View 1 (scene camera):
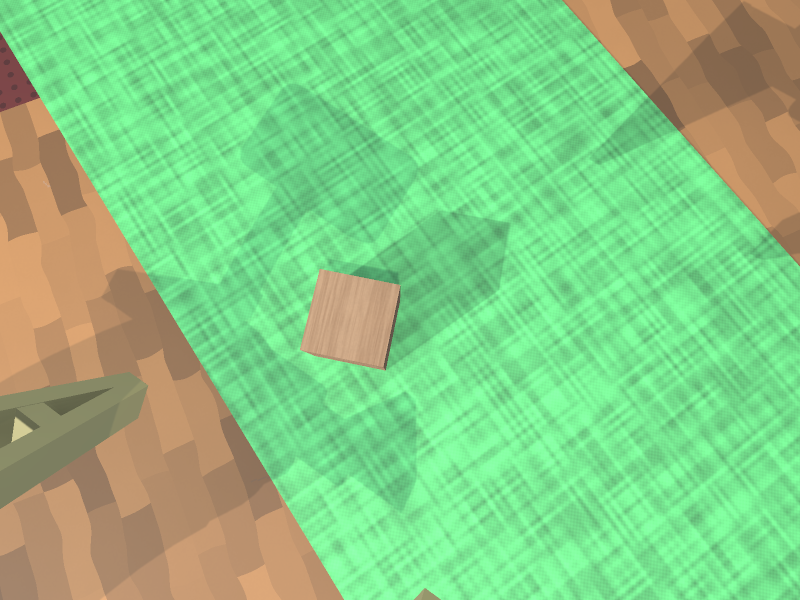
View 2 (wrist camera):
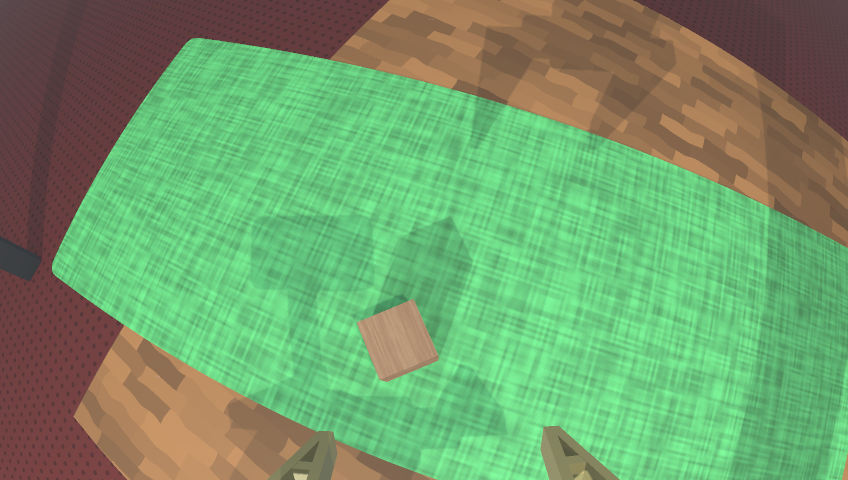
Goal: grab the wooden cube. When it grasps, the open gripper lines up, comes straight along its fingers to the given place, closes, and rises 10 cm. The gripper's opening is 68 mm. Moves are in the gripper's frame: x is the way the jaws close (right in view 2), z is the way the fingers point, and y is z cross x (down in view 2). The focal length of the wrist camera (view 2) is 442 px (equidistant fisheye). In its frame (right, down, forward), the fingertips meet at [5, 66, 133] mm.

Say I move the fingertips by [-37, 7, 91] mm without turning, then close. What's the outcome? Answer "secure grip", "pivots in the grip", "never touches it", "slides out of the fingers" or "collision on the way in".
collision on the way in

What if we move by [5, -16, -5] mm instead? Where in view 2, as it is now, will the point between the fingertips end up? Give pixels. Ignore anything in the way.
[456, 415]

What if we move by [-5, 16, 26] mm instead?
[424, 433]

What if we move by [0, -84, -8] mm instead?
[432, 182]

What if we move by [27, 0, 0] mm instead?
[520, 440]

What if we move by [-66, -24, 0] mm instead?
[230, 378]

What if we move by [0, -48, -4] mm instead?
[436, 318]
